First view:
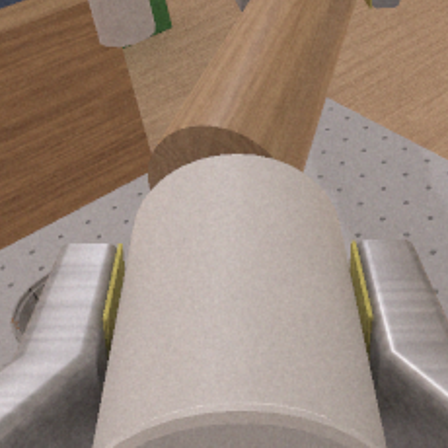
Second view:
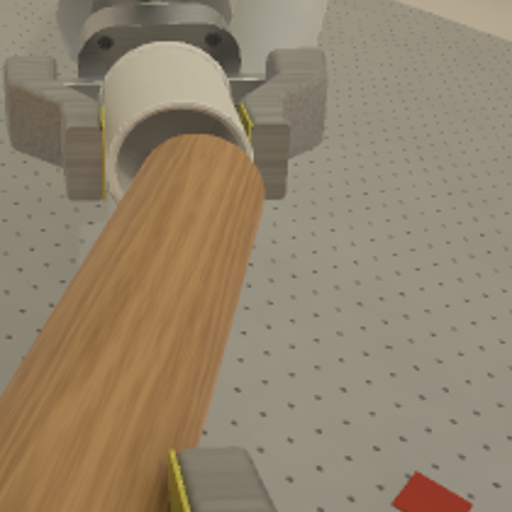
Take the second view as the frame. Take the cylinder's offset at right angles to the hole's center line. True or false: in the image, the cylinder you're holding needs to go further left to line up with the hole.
True

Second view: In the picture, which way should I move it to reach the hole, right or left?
left

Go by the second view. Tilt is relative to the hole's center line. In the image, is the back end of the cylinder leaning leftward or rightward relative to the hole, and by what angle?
Leftward, 16°

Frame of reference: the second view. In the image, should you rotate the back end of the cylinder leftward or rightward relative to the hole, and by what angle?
Rightward, 16°

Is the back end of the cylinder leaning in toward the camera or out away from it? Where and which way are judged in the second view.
toward
